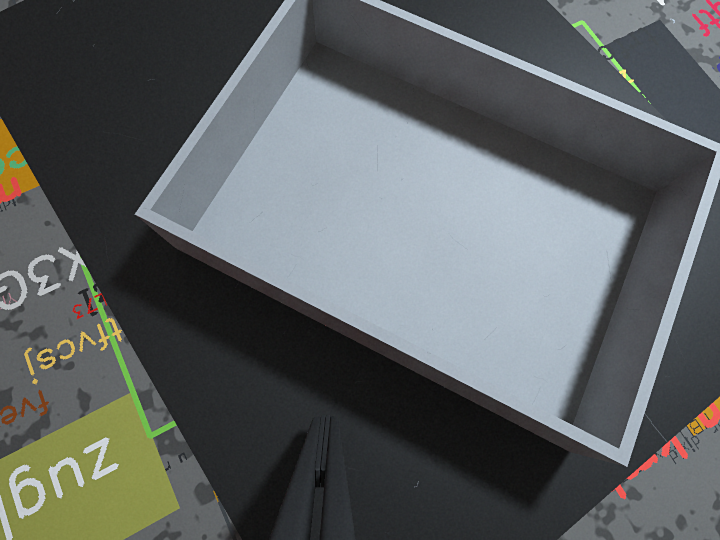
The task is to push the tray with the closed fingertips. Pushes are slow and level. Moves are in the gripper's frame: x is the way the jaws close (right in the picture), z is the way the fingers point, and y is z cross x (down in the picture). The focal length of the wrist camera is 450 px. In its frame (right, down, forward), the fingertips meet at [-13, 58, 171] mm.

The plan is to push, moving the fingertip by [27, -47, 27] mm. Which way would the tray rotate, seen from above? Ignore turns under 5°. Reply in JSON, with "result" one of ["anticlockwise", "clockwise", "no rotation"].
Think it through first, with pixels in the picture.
The push goes from [325, 422] to [393, 284].
In the picture, it goes mostly up.
The center of mass is at [430, 208].
The push's line passes through the center of mass.
Pushing up, through the center of mass, slides it with almost no turn.
Answer: {"result": "no rotation"}

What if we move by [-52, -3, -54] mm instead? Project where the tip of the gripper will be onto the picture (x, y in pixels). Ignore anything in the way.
[114, 534]
